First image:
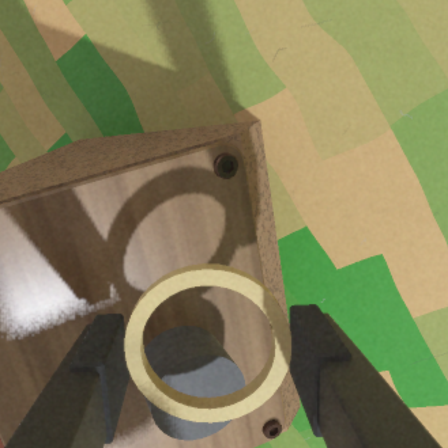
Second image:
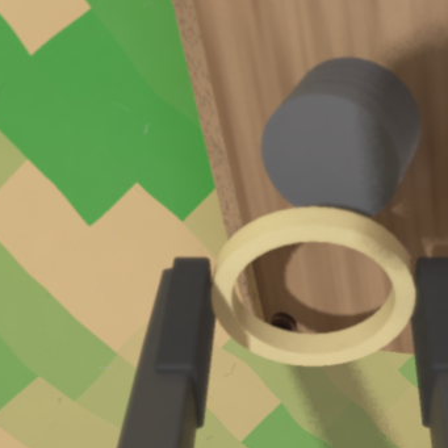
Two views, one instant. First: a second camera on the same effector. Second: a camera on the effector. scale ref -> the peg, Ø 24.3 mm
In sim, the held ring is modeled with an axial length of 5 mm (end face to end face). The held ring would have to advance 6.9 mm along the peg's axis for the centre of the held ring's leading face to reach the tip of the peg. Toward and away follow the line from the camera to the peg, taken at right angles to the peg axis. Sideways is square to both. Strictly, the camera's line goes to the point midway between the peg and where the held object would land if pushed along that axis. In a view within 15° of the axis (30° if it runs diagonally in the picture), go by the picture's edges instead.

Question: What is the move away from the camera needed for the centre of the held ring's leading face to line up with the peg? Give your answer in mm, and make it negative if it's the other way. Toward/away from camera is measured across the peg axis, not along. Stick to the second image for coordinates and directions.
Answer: -18.6
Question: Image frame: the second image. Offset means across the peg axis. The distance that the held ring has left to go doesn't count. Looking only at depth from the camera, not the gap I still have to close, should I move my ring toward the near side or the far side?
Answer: Toward the near side.
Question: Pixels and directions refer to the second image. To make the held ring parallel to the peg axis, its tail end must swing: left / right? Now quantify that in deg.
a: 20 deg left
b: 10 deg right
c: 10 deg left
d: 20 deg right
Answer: a
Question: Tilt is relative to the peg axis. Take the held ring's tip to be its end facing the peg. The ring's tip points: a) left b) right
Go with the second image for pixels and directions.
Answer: a
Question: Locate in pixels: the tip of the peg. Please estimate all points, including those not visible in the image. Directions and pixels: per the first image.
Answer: (199, 398)
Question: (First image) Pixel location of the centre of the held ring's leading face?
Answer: (207, 340)
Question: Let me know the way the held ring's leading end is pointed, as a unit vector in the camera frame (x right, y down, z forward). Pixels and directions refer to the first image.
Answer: [0.04, -0.27, 0.96]
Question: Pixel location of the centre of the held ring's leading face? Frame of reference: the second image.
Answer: (313, 281)
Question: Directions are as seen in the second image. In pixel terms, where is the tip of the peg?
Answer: (328, 161)
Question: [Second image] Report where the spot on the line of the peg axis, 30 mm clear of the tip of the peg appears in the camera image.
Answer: (261, 265)
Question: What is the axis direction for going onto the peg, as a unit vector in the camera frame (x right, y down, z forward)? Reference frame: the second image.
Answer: [0.31, -0.53, 0.79]
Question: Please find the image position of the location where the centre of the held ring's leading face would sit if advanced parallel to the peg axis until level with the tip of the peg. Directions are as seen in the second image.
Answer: (326, 258)
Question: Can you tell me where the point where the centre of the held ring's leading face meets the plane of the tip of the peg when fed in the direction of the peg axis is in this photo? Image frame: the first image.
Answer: (196, 325)
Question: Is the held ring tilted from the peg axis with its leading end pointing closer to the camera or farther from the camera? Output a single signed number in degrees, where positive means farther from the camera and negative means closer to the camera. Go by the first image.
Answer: 14
